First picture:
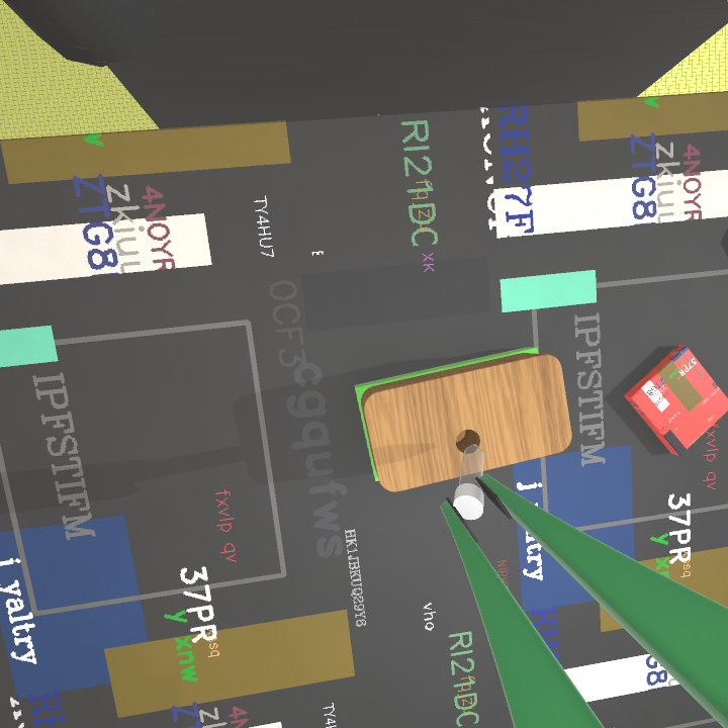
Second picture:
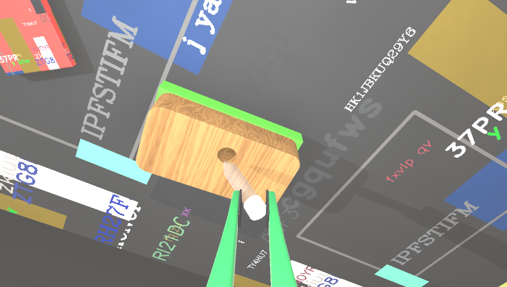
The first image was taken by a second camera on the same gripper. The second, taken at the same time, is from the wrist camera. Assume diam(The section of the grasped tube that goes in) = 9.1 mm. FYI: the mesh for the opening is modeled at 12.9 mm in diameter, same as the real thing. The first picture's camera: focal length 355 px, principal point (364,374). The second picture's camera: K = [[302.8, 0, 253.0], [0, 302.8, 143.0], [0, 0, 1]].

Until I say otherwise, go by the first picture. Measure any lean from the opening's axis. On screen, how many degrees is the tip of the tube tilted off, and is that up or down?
13.1°, up

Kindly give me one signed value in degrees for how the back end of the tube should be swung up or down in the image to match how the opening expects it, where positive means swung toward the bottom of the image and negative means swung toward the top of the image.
-13.1°

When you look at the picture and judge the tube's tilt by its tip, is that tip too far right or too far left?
The tip is too far right.

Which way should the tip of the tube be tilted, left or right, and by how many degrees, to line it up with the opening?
Left, 23.7 degrees
